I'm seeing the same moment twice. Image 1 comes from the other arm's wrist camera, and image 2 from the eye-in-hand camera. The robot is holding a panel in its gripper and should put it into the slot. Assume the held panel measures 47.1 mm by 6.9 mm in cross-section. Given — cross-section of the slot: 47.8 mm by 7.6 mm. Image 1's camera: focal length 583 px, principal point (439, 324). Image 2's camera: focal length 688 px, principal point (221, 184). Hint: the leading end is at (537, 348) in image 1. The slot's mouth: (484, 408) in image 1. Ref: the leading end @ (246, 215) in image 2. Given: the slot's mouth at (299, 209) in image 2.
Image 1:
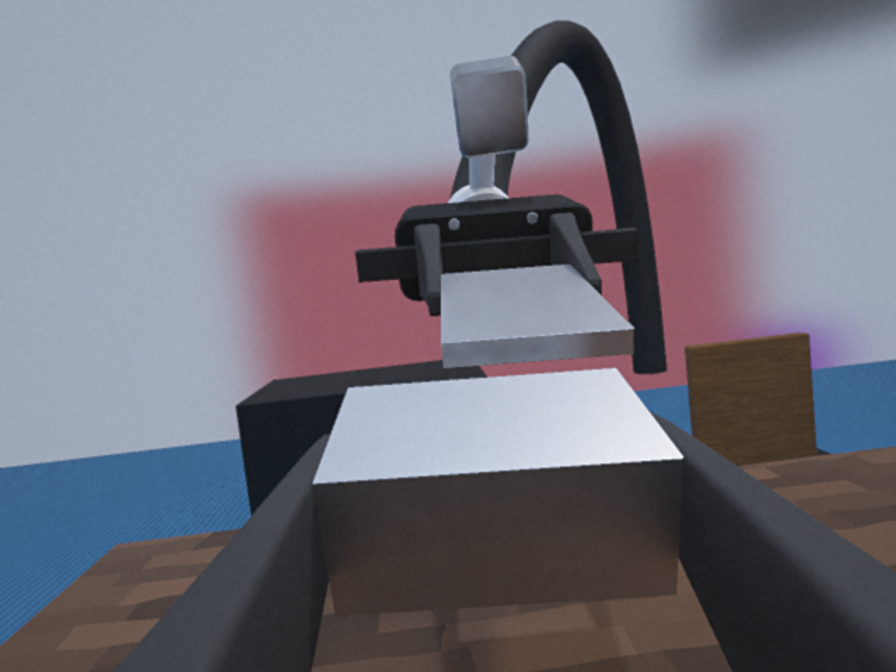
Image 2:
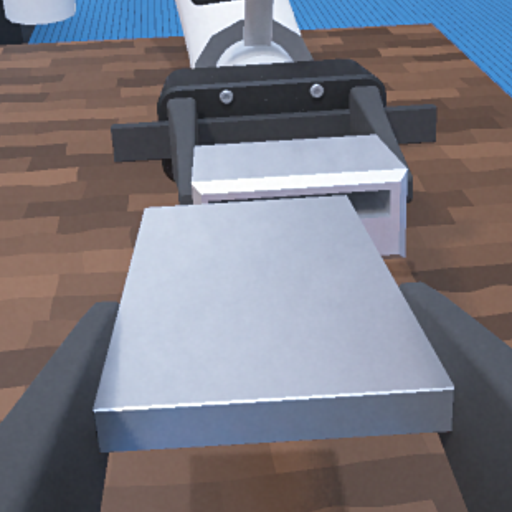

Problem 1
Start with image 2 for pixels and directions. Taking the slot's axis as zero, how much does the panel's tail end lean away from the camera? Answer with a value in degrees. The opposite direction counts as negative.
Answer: 0.0

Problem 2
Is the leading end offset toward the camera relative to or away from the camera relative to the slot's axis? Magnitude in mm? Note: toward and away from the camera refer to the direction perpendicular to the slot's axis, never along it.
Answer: 9 mm toward

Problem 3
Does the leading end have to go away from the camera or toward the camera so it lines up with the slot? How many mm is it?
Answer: 9 mm away

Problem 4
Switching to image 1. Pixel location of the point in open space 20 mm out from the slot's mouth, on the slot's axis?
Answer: (479, 373)

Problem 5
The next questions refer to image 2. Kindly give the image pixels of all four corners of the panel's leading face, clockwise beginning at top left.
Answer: (145, 207), (346, 194), (346, 222), (147, 234)

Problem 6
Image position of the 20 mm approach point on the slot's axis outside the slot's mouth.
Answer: (310, 238)

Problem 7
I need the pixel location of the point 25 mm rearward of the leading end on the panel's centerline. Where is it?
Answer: (252, 259)

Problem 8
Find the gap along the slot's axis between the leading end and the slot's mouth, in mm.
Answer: 18

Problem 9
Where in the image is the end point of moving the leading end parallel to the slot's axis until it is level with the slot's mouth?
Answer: (243, 189)

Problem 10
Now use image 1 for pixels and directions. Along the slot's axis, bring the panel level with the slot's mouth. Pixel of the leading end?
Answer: (550, 377)

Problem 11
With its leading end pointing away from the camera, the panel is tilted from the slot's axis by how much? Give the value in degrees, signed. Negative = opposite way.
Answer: 0.0
